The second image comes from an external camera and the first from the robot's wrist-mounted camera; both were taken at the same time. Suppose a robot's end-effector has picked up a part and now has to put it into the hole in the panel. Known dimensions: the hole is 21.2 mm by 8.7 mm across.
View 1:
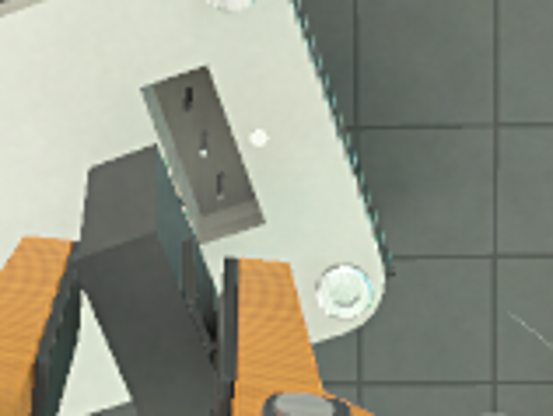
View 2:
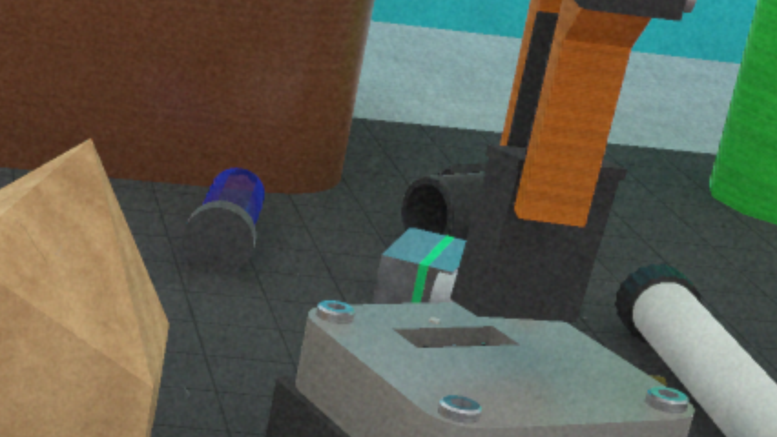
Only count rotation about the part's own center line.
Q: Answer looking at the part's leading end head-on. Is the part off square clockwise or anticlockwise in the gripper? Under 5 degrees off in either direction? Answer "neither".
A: Clockwise
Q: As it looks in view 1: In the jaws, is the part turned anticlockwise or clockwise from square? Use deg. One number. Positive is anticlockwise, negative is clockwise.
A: 25.9
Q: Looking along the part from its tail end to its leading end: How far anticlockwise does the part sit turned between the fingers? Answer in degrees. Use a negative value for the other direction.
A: 25.9
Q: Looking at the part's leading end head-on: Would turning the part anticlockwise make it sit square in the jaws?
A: Yes
